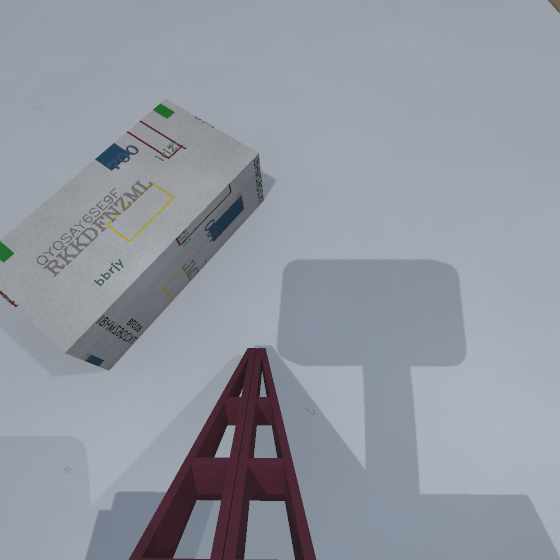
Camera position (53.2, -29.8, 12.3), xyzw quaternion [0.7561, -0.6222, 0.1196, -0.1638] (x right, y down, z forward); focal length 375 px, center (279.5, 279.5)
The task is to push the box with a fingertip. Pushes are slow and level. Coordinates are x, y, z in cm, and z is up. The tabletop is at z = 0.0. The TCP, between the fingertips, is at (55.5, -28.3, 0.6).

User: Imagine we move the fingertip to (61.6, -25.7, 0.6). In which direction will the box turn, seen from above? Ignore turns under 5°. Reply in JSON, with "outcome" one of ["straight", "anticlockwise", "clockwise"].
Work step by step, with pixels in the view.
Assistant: The push goes from (256, 354) to (224, 183).
In the view, it goes mostly up.
The center of mass is at (138, 228). Projected to the push's height, it's at (145, 238).
The push's line passes right of the center of mass.
Pushing up, right of the center of mass, turns it counterclockwise.
Answer: {"outcome": "anticlockwise"}

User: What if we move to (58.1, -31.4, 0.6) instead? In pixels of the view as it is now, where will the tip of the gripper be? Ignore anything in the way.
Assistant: (365, 294)
